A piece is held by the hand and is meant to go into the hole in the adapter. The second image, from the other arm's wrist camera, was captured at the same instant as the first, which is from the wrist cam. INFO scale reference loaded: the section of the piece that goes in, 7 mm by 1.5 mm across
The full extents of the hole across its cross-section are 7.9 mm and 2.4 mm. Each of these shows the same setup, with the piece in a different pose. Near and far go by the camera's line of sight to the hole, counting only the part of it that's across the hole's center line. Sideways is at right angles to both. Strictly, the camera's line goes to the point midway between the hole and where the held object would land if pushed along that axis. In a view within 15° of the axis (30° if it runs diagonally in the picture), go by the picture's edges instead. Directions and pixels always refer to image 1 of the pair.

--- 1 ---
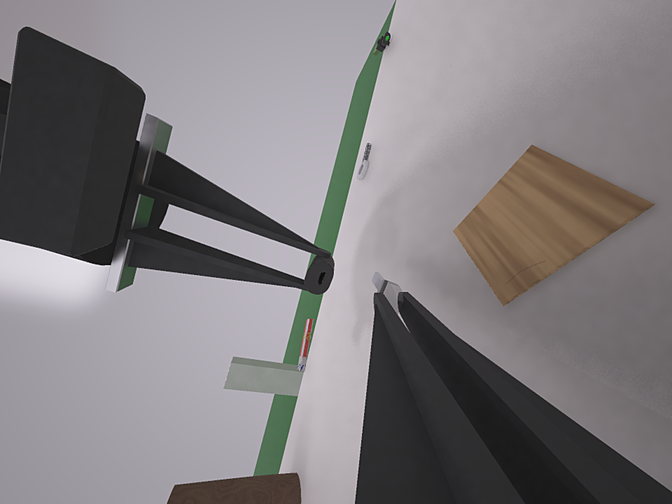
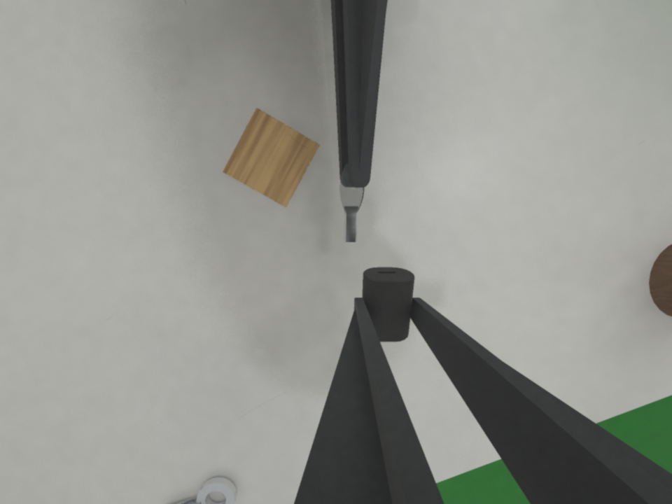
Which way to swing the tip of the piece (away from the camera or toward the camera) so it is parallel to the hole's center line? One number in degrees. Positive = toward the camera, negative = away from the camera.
-3
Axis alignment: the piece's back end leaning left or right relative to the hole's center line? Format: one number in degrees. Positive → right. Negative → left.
4
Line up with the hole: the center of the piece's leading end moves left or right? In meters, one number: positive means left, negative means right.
0.0294

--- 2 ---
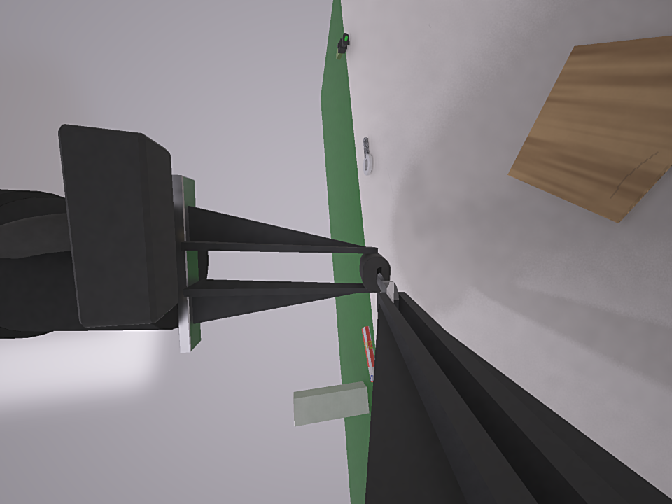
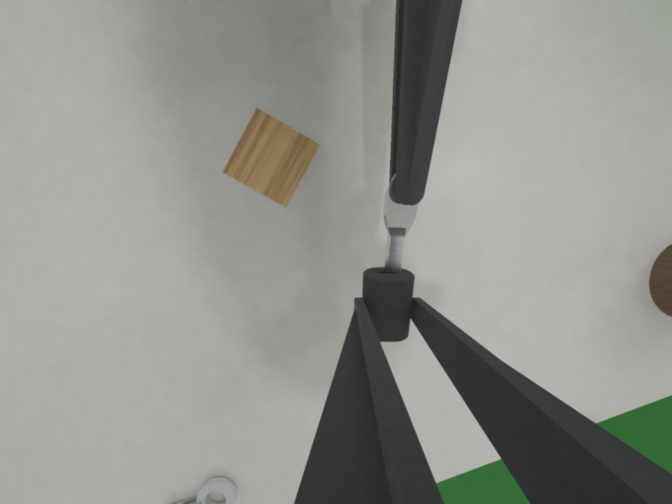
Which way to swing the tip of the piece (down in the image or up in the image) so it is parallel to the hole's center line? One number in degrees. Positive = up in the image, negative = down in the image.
-2
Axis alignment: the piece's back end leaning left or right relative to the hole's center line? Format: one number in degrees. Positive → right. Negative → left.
2
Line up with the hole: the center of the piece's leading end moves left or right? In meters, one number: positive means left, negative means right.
-0.0003
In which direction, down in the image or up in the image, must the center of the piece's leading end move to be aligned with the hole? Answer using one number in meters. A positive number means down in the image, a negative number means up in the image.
-0.0026

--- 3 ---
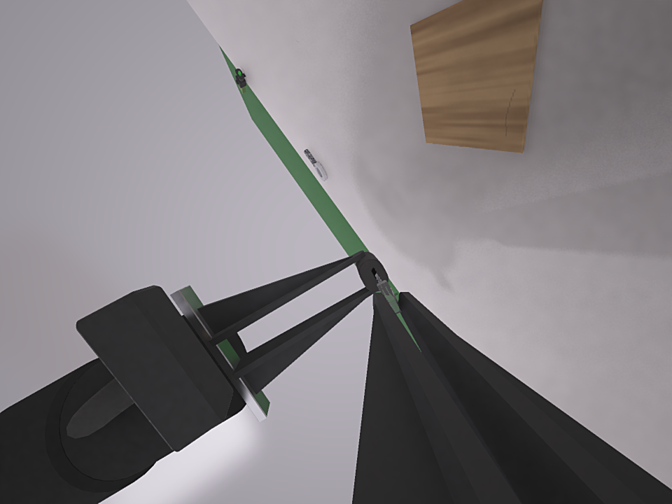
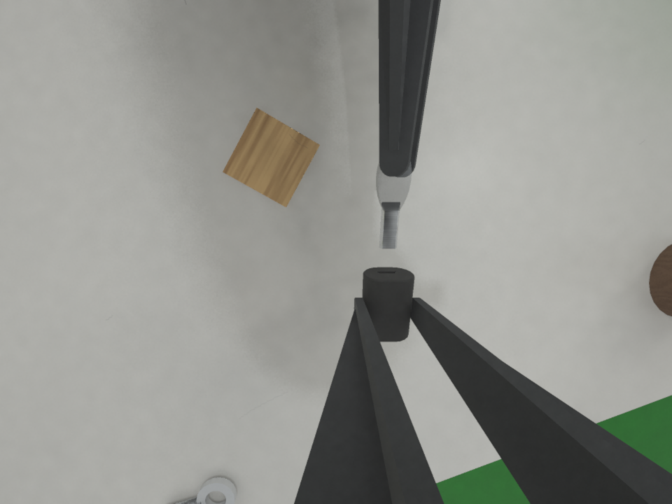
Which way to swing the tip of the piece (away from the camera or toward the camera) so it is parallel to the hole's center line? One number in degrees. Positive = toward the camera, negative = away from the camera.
0
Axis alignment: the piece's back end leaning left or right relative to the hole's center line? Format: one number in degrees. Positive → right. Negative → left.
0
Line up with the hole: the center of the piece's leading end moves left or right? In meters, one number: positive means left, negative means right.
0.0000
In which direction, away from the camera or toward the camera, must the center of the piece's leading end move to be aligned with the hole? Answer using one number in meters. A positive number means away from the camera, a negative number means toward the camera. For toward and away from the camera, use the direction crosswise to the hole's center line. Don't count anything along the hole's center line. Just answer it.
-0.0001

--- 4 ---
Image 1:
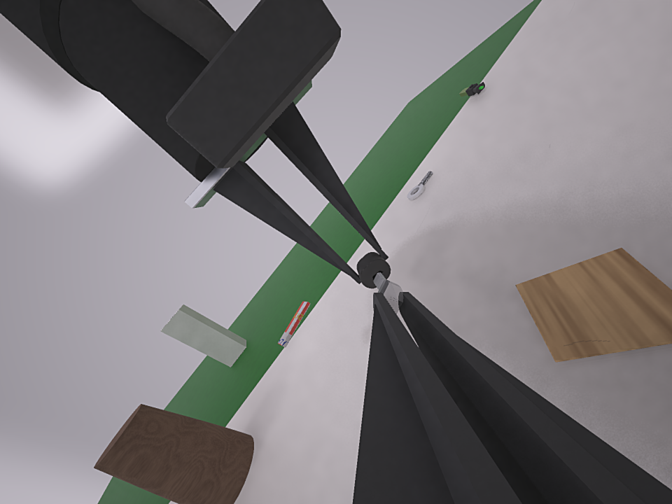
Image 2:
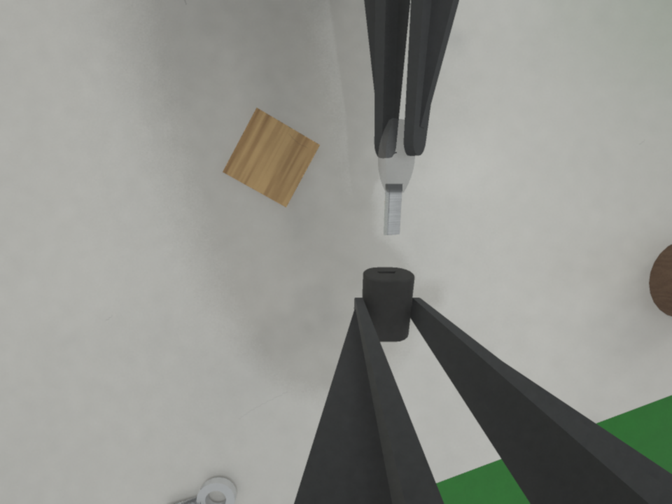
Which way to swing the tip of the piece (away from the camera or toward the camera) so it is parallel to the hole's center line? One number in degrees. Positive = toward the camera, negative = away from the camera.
-3
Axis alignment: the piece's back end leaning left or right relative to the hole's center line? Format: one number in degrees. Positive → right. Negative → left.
1
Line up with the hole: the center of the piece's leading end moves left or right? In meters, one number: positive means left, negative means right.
-0.0012
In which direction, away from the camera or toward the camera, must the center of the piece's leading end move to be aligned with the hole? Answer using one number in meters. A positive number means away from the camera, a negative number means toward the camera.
0.0045
